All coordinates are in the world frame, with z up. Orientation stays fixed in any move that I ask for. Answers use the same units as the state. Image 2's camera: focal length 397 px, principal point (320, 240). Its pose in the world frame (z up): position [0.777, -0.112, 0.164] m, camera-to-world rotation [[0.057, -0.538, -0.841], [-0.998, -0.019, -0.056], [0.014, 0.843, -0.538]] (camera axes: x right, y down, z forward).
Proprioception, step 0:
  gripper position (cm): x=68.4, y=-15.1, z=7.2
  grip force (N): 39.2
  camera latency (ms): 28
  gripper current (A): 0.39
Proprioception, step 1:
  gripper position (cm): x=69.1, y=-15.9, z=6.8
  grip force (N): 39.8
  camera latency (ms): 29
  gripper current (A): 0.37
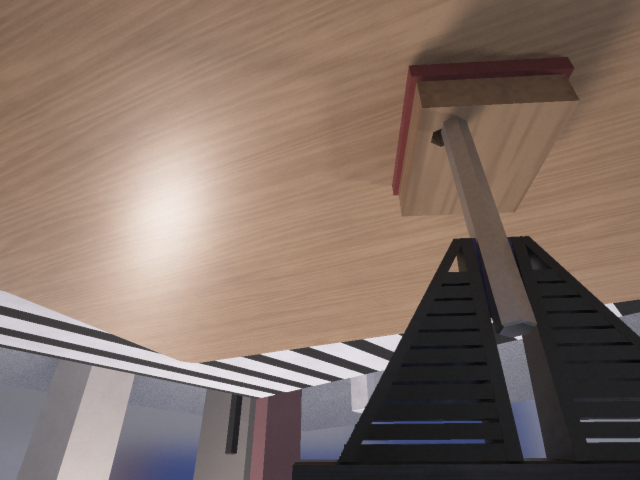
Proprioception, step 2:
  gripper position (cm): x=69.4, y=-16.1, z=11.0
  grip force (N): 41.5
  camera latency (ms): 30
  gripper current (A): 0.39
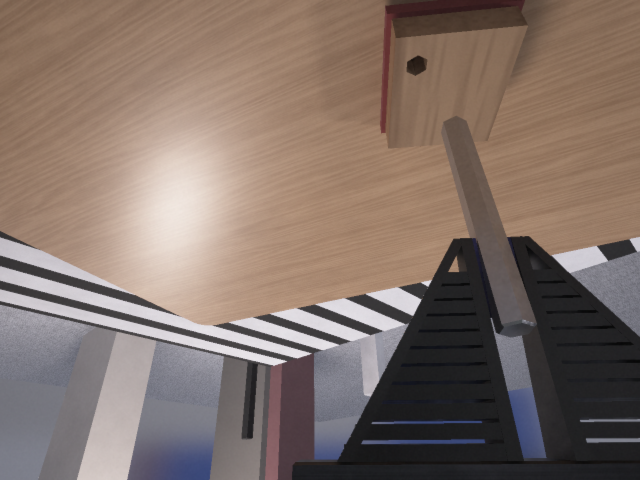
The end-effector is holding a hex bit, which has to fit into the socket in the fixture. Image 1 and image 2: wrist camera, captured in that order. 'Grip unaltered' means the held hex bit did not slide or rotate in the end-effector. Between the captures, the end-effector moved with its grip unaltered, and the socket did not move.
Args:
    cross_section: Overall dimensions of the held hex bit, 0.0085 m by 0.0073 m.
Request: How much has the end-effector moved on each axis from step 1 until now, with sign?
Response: x=0.3, y=-0.2, z=4.2
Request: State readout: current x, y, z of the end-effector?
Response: x=69.4, y=-16.1, z=11.0
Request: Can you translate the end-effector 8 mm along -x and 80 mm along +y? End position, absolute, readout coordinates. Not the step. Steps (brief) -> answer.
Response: Now at x=69.4, y=-16.1, z=11.0
Move by x=-0.8, y=8.0, z=0.0
x: 69.4 - 0.8 = 68.6
y: -16.1 + 8.0 = -8.1
z: 11.0 + 0.0 = 11.0
So: x=68.6, y=-8.1, z=11.0
